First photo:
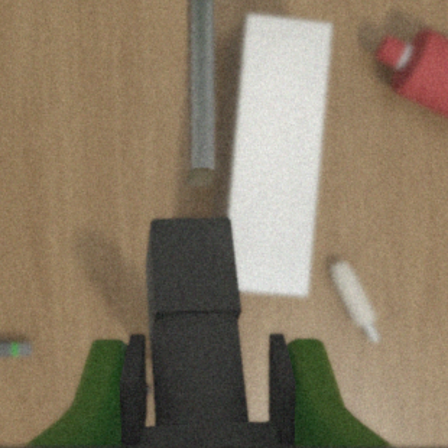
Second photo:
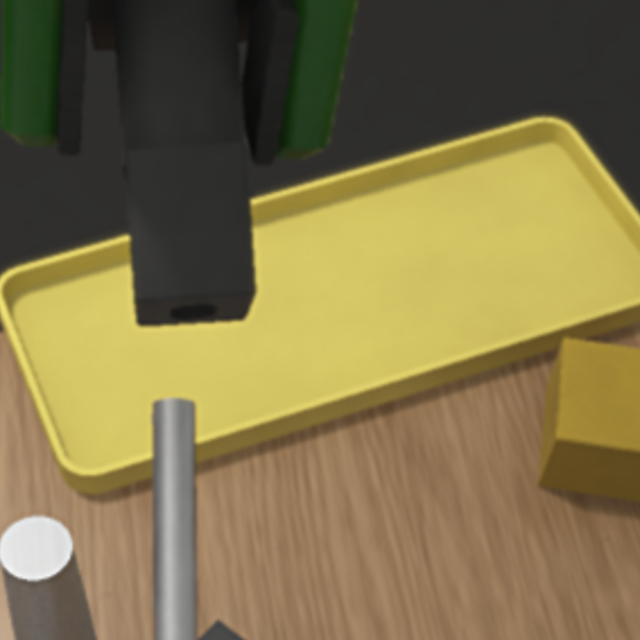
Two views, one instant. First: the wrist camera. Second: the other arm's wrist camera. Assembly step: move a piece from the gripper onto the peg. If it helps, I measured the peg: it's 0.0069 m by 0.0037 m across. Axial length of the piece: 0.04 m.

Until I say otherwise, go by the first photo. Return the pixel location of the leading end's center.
[186, 241]

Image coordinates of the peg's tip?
[200, 176]

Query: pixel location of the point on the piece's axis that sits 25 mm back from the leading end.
[201, 426]

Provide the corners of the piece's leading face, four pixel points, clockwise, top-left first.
[150, 217], [232, 215], [218, 262], [144, 264]

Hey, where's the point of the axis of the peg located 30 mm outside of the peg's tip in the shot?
[201, 398]

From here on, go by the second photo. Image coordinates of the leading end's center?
[193, 312]

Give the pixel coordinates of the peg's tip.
[173, 409]

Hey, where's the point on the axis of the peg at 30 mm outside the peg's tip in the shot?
[170, 97]

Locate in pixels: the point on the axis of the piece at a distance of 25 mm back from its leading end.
[175, 34]

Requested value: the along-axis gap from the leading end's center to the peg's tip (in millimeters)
9 mm

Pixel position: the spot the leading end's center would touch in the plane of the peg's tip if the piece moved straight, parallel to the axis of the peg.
[194, 410]

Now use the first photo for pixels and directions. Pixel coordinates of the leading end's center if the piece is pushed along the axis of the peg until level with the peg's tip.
[186, 177]

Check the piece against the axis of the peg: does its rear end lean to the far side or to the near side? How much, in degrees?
near side, 10°

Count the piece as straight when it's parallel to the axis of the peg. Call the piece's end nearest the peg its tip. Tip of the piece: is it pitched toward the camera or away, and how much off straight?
Away, 10°

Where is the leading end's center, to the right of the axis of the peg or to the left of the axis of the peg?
left

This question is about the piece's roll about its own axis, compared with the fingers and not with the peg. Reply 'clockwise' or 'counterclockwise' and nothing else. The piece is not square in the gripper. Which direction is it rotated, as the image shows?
clockwise

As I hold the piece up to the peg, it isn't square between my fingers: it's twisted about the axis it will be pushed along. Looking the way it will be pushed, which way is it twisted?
Clockwise

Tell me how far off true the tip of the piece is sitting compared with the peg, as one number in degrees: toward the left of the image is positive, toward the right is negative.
4°

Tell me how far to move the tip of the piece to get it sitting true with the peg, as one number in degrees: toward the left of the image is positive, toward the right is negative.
-4°
